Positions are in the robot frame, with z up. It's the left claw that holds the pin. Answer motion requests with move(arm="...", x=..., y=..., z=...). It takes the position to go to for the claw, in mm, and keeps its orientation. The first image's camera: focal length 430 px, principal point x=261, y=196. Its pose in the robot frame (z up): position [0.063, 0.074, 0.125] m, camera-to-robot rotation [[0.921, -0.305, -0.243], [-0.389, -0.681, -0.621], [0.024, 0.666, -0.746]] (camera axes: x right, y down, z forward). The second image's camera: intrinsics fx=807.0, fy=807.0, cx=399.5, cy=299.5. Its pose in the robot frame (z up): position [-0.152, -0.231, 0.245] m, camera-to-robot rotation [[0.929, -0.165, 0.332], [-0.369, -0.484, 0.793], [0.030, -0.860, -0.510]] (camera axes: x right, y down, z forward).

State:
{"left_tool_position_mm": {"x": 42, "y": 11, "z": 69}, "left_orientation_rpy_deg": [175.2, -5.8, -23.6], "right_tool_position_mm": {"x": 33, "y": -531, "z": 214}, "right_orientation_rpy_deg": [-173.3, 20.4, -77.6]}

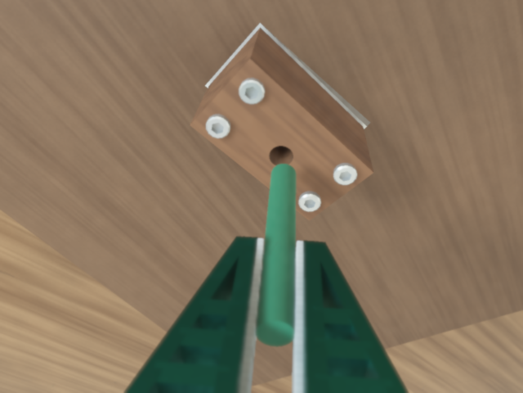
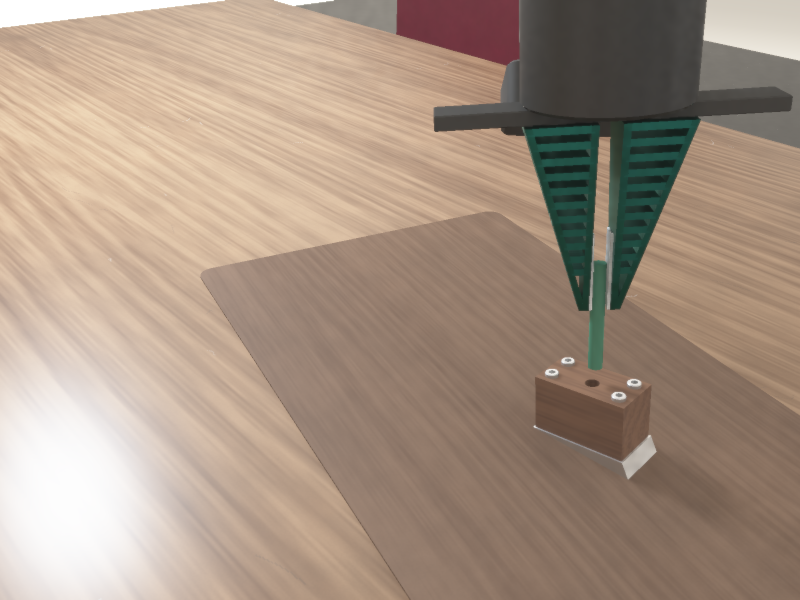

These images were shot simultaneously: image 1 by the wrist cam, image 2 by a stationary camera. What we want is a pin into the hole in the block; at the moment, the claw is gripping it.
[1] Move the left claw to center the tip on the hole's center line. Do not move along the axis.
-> move(arm="left", x=41, y=12, z=69)
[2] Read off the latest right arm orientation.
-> [-173.3, 20.4, -77.6]
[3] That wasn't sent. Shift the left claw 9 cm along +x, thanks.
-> move(arm="left", x=132, y=11, z=69)
